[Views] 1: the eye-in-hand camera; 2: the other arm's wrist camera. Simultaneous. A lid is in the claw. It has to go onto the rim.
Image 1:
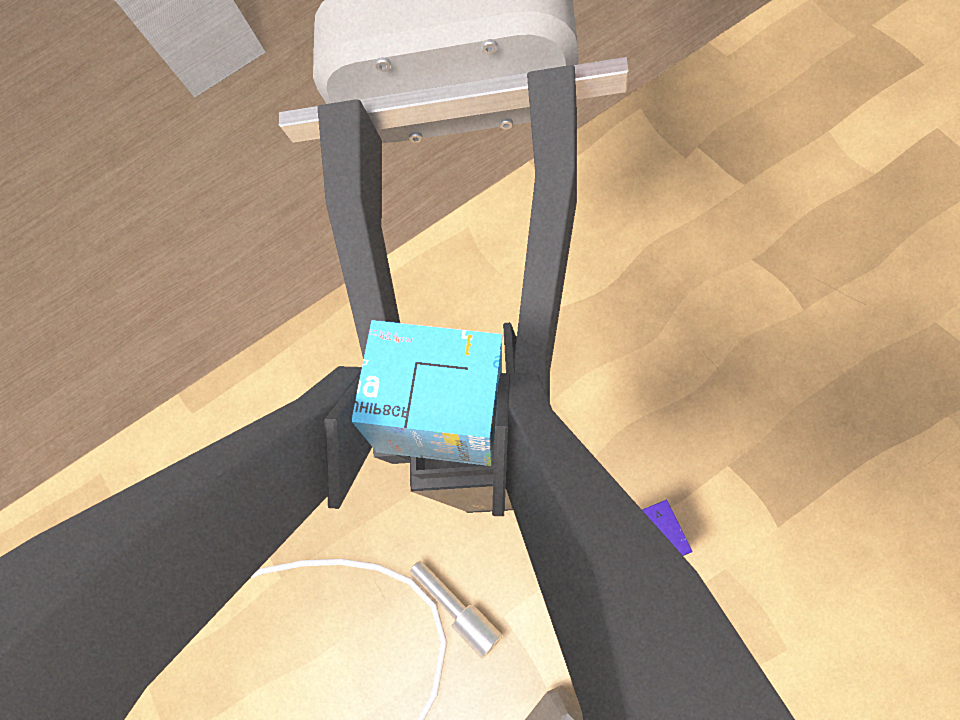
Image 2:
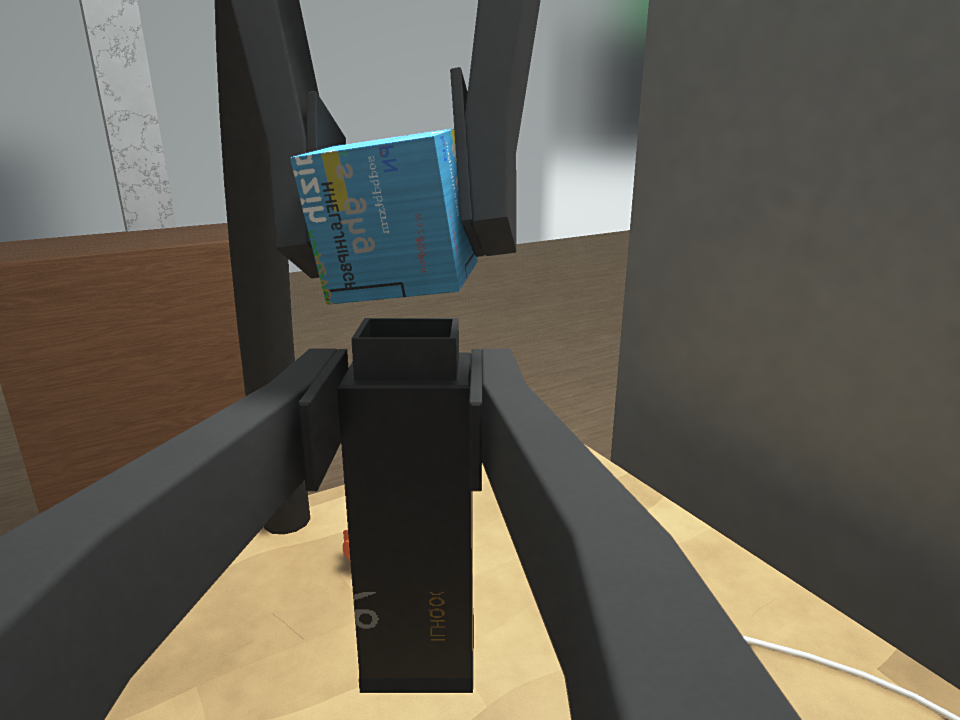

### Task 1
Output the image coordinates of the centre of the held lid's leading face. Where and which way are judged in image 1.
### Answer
(440, 414)
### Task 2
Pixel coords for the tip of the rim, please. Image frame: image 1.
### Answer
(452, 439)
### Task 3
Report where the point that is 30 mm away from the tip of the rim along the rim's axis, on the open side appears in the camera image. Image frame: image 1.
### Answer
(424, 416)
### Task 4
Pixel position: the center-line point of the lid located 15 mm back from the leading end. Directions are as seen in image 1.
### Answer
(434, 397)
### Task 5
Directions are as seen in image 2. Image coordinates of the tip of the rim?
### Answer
(407, 327)
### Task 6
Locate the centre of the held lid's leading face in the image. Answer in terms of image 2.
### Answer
(406, 283)
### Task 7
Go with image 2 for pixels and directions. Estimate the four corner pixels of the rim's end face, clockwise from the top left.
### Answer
(364, 317), (458, 317), (456, 338), (351, 338)
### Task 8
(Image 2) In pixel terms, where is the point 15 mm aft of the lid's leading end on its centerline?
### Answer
(392, 214)
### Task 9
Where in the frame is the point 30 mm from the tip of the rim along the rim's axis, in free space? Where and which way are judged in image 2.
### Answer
(402, 194)
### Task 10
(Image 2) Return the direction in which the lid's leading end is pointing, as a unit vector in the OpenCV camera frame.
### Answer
[0.15, 0.92, 0.37]
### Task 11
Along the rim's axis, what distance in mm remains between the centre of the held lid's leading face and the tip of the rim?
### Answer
11.5 mm
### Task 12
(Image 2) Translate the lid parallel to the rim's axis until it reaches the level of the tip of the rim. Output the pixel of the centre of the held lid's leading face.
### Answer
(408, 333)
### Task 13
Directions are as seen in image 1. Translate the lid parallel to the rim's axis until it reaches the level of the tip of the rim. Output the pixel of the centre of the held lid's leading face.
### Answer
(450, 423)
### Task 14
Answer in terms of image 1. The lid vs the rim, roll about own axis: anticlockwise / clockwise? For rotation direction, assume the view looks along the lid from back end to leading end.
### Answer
Clockwise
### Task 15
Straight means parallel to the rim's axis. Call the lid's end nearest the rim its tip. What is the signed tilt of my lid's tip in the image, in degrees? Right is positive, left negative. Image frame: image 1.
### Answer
-8°
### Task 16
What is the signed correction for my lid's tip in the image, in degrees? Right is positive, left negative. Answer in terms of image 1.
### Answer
8°
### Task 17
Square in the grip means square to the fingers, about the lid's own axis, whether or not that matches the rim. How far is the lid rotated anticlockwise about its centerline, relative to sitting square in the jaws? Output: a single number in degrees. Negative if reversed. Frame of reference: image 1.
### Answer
-4
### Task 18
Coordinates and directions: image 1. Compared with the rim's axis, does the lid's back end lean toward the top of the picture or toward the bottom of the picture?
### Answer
Up
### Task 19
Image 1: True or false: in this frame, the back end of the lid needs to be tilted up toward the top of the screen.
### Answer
False
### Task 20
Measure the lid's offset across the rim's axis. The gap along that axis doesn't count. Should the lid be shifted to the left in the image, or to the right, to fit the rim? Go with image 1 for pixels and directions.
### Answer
It should be shifted to the right.
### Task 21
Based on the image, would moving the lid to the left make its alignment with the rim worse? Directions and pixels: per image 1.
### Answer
Yes
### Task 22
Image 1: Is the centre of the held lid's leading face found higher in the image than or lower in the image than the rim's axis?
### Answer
Higher
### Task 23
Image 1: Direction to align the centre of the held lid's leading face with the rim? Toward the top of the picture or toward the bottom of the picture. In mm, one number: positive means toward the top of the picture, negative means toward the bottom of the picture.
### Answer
-4.3
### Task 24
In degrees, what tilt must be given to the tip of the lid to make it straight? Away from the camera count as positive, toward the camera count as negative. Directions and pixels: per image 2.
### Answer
-2°
